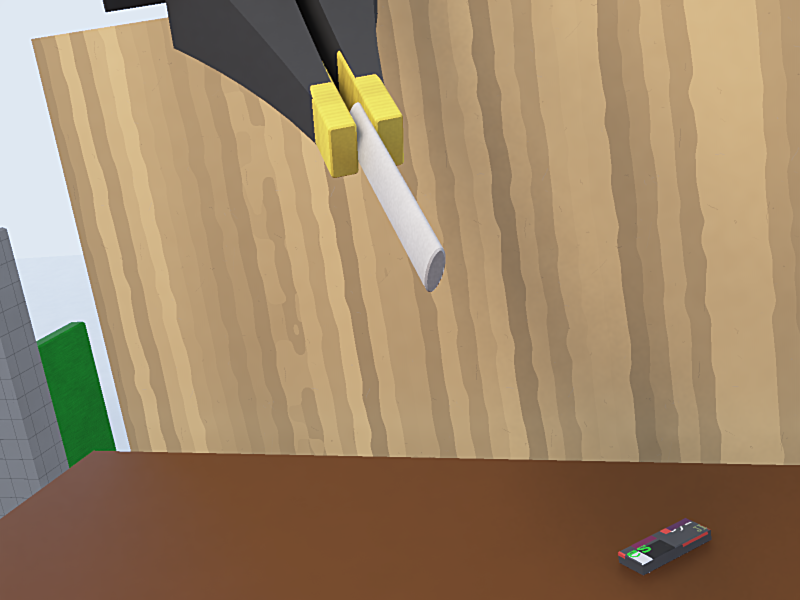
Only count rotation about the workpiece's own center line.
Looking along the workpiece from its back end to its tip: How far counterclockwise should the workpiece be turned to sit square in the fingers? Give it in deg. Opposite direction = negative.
-12
